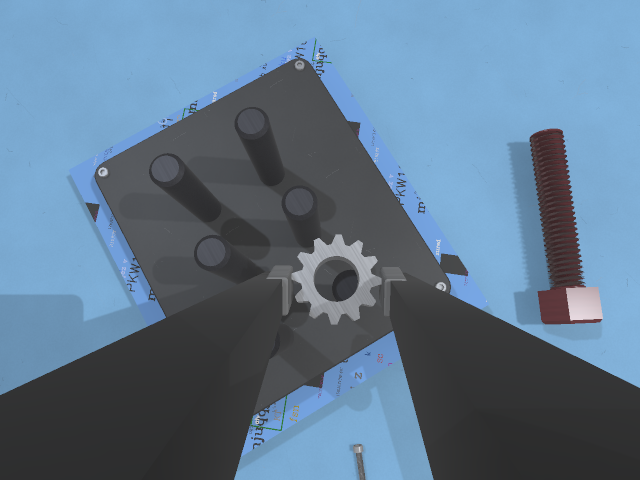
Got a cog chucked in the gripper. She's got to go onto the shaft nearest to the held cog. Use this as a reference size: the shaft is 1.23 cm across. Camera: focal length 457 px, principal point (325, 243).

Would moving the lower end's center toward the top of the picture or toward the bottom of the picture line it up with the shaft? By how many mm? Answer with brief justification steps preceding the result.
Lower end at (336, 281), shaft at (351, 288)
Gap along the axis ≈ 5.6 mm
Pushed straight on, it lands at (335, 282)
Its miss has a component of 5.1 px toward the top of the picture
Scale that way ≈ 3.08 px/mm
Offset = 5.1 / 3.08 = 1.7 mm
Answer: down, 1.7 mm
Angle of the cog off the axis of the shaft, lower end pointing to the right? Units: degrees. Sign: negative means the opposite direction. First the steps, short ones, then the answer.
Lower end at (336, 281)
10 mm back along its center line: (336, 277)
If it were straight, that would be at (336, 277)
The difference has a component of 0.2 px to the right
At about 3.43 px/mm, that's 0.2 / 3.43 = 0.1 mm
Its tail end leans asin(0.1 / 10) = 1° that way, so its lower end points to the left
Answer: -1
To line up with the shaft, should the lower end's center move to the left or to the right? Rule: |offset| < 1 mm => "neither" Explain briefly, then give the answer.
Lower end at (336, 281), shaft at (351, 288)
Gap along the axis ≈ 5.6 mm
Pushed straight on, it lands at (335, 282)
Its miss has a component of 15.0 px to the left
Scale that way ≈ 3.08 px/mm
Offset = 15.0 / 3.08 = 4.9 mm
Answer: right
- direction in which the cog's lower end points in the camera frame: [0.01, 0.18, 0.98]
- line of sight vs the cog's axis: 6 deg
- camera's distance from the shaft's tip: 14.9 cm
